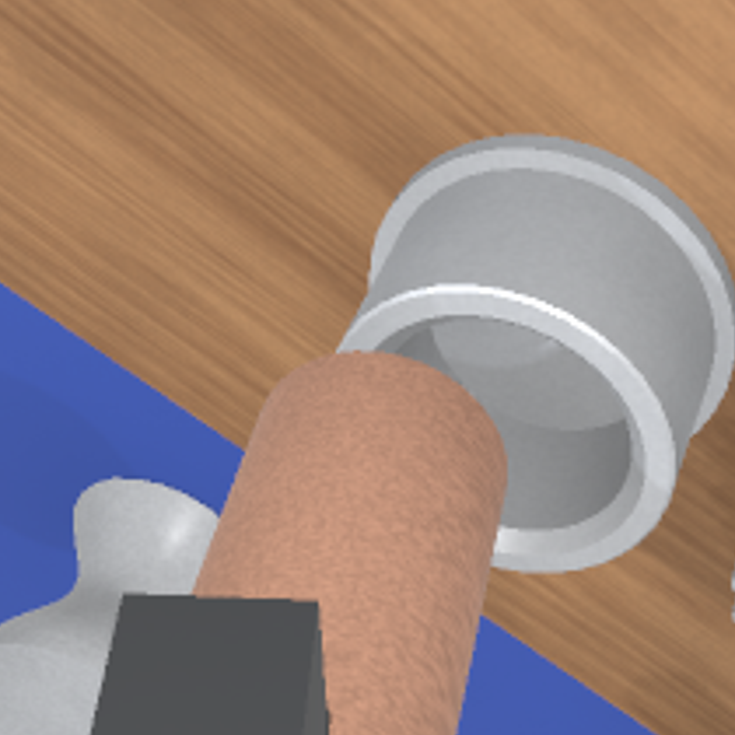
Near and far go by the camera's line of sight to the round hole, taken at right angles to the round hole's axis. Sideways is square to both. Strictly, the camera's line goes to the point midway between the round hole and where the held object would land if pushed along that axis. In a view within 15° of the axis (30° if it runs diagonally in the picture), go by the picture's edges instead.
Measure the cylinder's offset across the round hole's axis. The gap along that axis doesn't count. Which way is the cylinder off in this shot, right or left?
It's off to the left.
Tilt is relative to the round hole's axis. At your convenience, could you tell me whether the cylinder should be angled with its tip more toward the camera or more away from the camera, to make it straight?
Toward
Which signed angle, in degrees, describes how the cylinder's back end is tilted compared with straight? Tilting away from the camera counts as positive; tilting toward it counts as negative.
-8°
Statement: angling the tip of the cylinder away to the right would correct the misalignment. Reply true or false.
true
